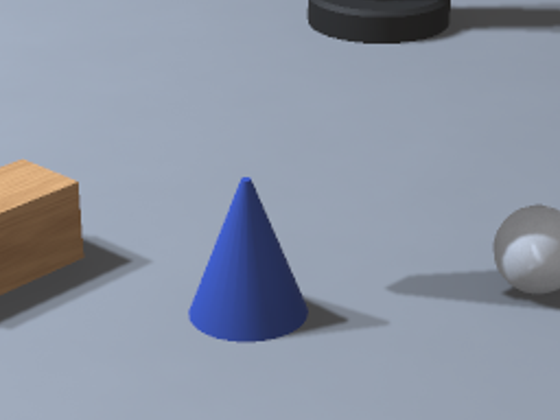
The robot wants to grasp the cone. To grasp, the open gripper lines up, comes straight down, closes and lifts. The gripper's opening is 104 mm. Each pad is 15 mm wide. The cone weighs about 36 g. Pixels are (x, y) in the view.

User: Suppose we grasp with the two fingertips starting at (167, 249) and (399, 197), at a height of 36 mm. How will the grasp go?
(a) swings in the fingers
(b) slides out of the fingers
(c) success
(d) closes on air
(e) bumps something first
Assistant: c
